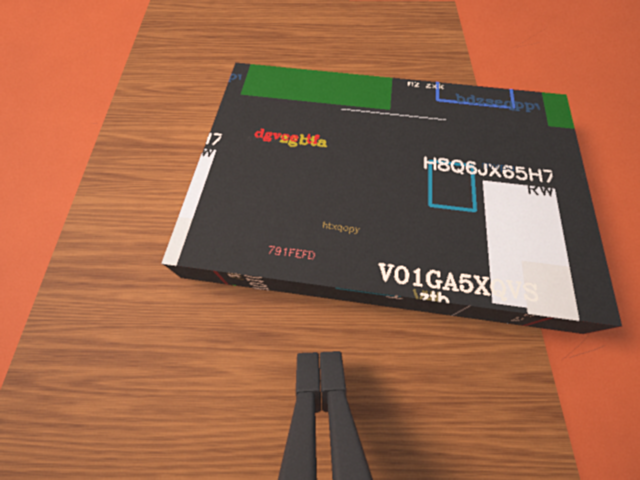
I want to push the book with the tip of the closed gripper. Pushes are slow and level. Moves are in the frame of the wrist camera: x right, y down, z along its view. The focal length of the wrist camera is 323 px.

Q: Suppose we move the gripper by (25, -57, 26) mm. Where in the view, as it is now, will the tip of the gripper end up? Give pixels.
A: (368, 233)

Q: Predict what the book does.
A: It slides along with almost no turn.

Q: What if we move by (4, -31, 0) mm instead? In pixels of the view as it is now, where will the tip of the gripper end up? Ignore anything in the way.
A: (328, 292)

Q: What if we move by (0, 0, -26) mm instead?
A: (319, 390)

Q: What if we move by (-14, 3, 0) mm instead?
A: (288, 369)

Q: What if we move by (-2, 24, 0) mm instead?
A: (316, 417)

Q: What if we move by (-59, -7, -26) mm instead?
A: (154, 371)

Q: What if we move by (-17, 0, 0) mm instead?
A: (279, 361)
